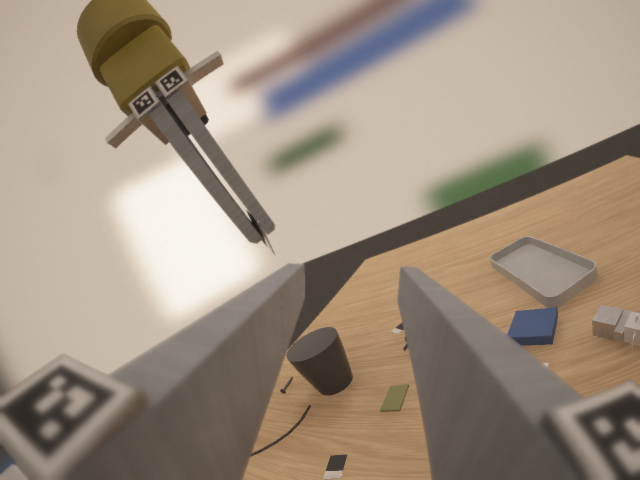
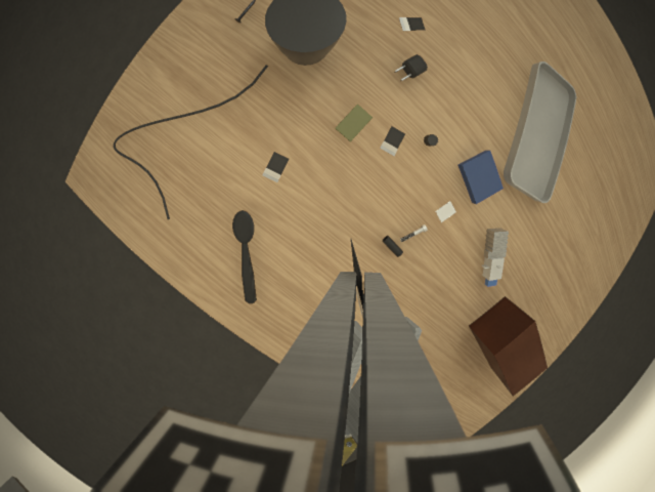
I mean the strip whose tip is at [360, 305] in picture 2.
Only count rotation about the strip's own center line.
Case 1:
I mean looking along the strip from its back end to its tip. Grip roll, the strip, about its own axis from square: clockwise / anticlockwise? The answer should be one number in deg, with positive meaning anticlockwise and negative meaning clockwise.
13
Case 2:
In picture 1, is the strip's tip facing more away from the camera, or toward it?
Toward
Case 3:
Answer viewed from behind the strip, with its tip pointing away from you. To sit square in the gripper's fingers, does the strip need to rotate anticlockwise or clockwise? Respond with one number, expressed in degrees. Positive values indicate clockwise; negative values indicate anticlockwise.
13
